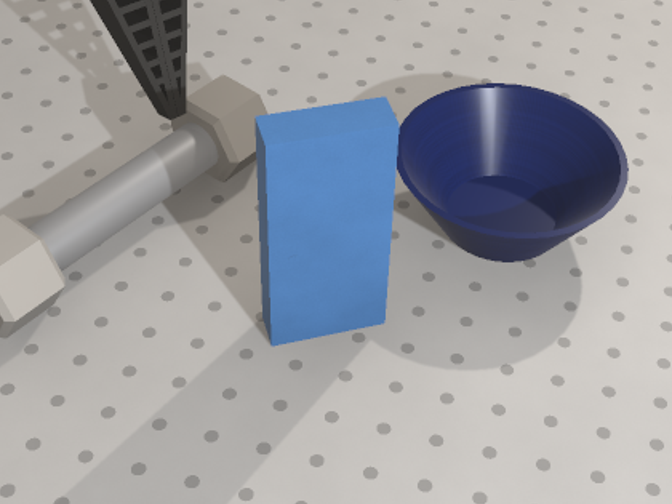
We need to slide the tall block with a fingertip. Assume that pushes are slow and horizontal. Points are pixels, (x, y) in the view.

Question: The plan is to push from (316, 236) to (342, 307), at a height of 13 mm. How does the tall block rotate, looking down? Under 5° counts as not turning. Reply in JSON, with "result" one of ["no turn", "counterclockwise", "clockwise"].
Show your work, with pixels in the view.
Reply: In the view, it goes mostly down.
The center of mass is at (325, 228). Projected to the push's height, it's at (324, 299).
The push's line passes right of the center of mass.
Pushing down, right of the center of mass, turns it clockwise.
Answer: {"result": "clockwise"}
